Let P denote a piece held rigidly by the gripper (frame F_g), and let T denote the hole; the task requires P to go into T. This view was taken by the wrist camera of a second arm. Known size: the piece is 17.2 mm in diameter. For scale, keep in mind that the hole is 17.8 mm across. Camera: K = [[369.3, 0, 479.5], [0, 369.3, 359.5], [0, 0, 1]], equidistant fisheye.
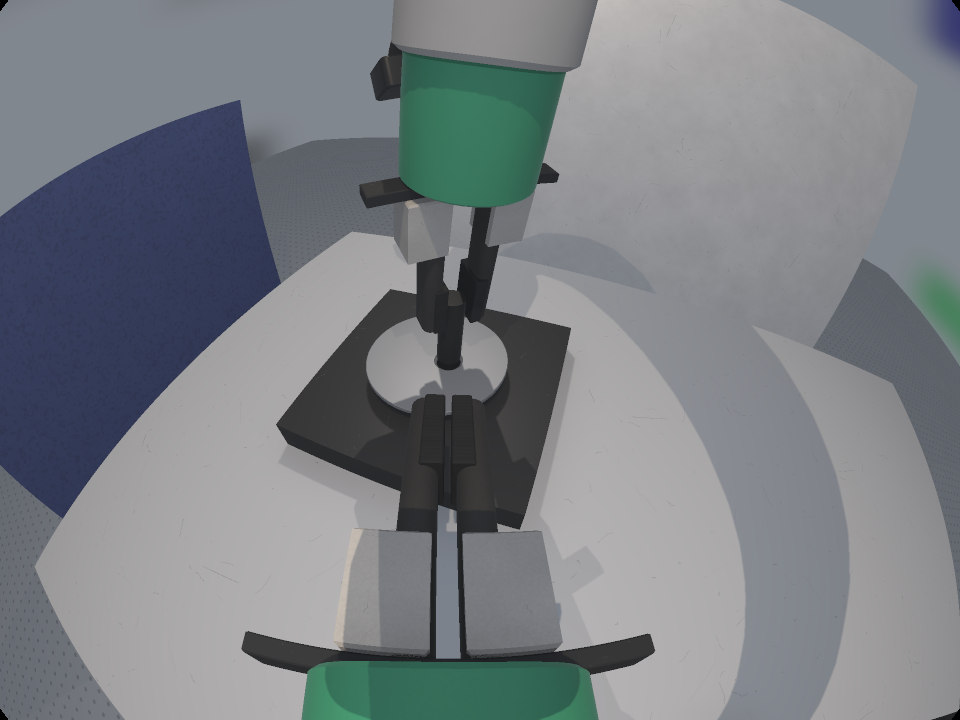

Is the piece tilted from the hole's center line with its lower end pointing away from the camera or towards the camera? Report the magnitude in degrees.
2.1° away
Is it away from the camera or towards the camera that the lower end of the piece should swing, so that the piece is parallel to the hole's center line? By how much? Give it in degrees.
2.1° towards
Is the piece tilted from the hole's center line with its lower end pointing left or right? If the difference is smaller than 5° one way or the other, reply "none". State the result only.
none
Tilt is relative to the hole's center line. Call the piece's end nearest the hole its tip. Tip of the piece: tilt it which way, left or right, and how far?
4.0° to the right
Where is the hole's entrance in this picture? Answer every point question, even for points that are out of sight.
(448,360)
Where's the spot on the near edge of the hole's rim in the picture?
(448,368)
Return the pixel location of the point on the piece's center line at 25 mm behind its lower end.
(450,329)
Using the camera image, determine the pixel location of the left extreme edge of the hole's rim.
(436,360)
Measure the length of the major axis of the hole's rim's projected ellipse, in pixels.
24
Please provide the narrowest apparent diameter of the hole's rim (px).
17
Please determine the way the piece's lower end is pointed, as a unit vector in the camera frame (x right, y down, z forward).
[-0.10, 0.70, 0.71]
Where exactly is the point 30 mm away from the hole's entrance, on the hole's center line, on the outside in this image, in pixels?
(447,327)
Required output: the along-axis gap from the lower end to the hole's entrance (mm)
2.9
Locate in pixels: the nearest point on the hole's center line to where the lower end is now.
(448,357)
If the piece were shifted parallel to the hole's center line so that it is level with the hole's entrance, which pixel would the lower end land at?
(448,358)
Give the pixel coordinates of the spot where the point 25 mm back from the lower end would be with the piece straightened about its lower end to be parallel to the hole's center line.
(447,328)
